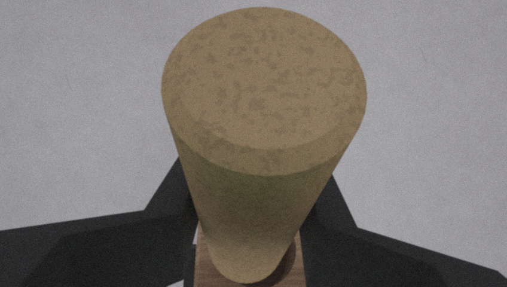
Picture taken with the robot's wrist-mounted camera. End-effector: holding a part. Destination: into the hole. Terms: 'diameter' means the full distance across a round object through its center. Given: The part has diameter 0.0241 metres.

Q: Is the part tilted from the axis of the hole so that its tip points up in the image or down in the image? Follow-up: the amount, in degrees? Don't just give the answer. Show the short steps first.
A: Tip at (246, 245)
50 mm back along its center line: (252, 193)
If it were straight, that would be at (256, 208)
The difference has a component of 15.6 px up in the image
At about 4.71 px/mm, that's 15.6 / 4.71 = 3.3 mm
Its tail end leans asin(3.3 / 50) = 4° that way, so its tip points down in the image
Final answer: Down, 4°

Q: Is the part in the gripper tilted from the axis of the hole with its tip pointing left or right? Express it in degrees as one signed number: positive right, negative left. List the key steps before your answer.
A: Tip at (246, 245)
50 mm back along its center line: (252, 193)
If it were straight, that would be at (256, 208)
The difference has a component of 4.7 px left
At about 4.81 px/mm, that's 4.7 / 4.81 = 1.0 mm
Its tail end leans asin(1.0 / 50) = 1° that way, so its tip points right
Final answer: 1
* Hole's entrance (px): (258, 248)
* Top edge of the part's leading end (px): (246, 215)
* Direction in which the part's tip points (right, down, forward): [-0.04, 0.47, 0.88]

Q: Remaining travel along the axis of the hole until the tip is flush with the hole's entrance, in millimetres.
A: Hard to tell from nearly end-on: about 0 to 12 mm. A look from the side would settle it.
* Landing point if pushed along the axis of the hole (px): (245, 246)
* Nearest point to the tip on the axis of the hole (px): (259, 246)
